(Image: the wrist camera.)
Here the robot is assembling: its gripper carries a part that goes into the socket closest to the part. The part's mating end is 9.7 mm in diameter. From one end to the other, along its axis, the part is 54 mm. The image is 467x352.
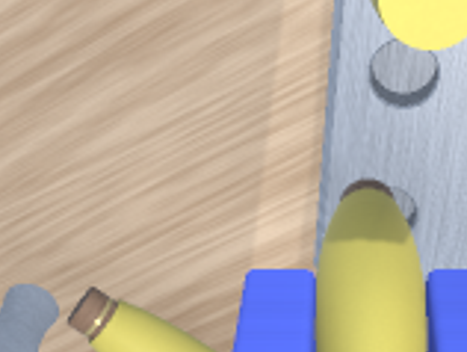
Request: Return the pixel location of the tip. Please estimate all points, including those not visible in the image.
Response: (367, 202)
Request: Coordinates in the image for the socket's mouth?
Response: (385, 215)
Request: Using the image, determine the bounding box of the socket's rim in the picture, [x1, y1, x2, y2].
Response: [355, 187, 416, 242]
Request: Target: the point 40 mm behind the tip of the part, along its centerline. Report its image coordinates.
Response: (371, 336)
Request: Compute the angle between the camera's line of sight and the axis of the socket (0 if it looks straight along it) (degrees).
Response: 28 deg
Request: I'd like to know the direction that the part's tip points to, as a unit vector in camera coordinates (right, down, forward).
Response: [0.00, -0.61, 0.79]
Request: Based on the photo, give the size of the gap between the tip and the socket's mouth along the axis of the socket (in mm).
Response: 2 mm
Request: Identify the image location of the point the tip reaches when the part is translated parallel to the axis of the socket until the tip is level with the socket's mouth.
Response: (367, 197)
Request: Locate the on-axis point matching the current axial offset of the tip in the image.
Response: (385, 220)
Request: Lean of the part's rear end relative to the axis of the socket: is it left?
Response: no
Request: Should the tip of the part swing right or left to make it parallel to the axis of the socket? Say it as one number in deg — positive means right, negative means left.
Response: +3
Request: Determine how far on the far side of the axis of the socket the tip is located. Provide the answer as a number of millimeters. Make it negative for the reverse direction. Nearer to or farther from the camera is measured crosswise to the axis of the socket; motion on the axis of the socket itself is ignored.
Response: -3
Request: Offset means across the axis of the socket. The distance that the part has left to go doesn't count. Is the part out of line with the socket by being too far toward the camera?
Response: Yes
